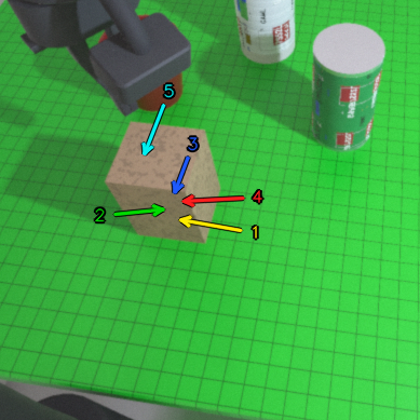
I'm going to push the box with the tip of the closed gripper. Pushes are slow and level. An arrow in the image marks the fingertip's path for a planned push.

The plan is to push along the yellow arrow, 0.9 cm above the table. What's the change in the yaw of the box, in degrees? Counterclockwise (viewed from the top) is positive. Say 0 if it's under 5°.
-39

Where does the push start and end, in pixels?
From (240, 230) to (181, 219)
